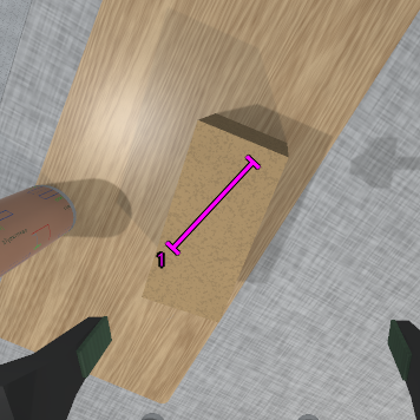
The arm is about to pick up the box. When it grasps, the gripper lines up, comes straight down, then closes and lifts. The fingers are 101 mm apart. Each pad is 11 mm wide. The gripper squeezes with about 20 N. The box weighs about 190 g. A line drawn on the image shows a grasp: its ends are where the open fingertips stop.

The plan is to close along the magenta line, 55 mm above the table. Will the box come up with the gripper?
No
